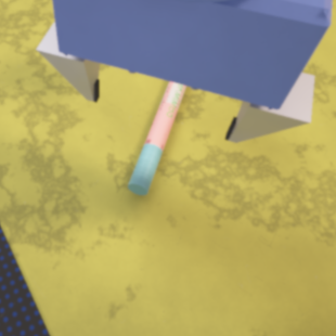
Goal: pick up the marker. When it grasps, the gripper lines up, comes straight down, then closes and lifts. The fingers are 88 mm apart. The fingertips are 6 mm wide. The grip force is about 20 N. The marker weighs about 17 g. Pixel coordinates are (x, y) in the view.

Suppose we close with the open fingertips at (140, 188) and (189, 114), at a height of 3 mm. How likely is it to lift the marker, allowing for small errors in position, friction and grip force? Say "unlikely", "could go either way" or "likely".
unlikely
